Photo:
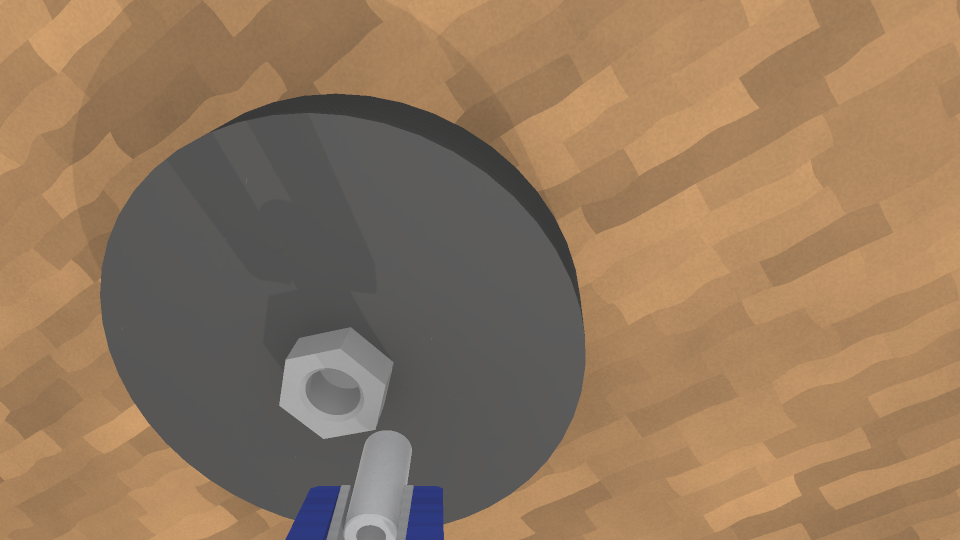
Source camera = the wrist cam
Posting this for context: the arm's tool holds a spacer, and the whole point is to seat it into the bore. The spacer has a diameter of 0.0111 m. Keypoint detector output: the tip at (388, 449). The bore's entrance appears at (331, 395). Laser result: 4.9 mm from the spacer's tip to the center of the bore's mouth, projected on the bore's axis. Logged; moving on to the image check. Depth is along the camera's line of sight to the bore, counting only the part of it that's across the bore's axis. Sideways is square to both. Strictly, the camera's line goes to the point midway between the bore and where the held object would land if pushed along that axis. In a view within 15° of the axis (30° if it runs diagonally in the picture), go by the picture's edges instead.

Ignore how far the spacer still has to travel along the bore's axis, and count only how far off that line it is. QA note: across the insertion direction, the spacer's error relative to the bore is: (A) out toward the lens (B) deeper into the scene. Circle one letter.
B
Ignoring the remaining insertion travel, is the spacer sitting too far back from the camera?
Yes.
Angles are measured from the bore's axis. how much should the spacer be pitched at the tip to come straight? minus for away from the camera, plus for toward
+4°
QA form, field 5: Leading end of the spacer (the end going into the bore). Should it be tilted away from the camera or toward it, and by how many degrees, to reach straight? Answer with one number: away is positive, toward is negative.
-4°
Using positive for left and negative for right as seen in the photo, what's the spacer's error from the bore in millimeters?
-17 mm
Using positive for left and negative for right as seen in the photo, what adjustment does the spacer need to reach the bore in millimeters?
+17 mm
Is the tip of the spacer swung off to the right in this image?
No.
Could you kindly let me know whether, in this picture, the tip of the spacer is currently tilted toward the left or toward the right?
The tip is tilted toward the left.
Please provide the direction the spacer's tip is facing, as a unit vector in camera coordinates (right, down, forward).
[0.00, -0.41, 0.91]
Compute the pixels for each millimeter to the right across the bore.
4.3
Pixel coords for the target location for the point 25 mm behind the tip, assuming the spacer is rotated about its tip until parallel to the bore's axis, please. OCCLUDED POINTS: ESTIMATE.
(361, 536)
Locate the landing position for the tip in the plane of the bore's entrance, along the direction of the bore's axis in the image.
(392, 435)
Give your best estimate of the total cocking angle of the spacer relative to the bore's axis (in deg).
5 degrees
